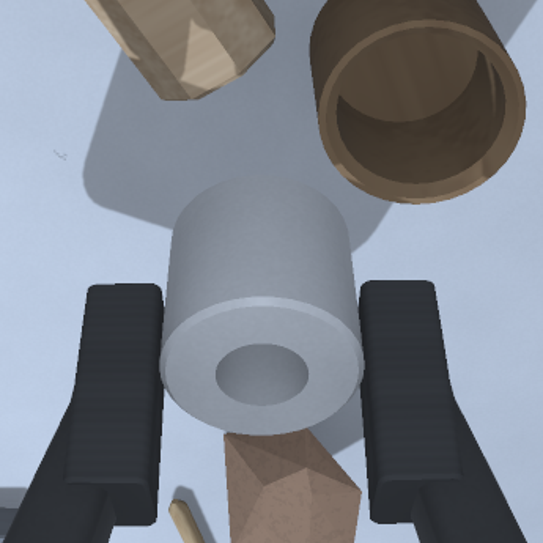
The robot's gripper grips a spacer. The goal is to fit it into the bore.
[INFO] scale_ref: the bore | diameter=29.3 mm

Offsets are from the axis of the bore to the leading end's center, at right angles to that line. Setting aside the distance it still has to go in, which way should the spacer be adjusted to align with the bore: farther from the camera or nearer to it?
Nearer

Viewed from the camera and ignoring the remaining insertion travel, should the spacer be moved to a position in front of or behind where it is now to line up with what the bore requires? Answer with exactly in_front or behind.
in_front

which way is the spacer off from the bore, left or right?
left

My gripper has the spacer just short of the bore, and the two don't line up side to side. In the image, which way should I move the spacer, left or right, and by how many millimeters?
Right, 29.8 mm

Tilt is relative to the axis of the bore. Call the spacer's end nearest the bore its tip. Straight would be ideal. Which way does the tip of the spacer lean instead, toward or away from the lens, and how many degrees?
Toward the lens, 4°
